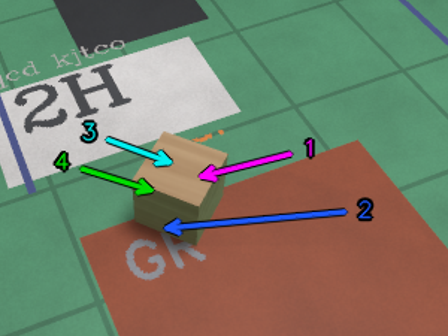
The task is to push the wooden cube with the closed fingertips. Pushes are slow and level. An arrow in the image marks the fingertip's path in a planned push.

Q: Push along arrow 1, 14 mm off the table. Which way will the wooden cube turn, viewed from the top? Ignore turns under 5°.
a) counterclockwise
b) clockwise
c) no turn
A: c

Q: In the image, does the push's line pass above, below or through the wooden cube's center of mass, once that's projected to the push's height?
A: Through it

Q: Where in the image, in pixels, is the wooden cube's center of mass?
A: (179, 188)

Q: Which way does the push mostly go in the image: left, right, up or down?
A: left

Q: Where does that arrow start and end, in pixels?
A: From (290, 154) to (202, 176)
